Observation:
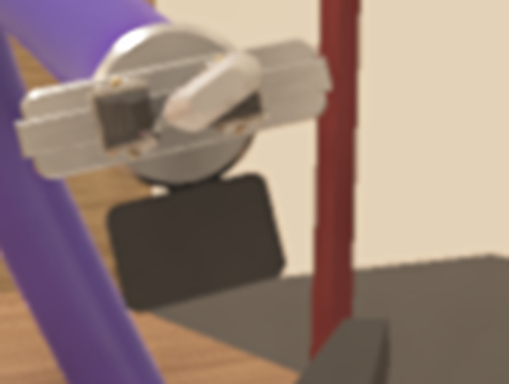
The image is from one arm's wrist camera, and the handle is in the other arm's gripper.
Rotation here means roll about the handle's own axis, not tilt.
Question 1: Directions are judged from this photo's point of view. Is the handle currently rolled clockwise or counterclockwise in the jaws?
Counterclockwise
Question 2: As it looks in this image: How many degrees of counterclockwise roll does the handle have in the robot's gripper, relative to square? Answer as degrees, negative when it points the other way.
24
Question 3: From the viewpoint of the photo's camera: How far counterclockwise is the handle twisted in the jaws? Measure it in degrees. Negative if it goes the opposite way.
24
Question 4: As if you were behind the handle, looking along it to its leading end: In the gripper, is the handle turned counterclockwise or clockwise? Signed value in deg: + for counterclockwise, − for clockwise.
-24
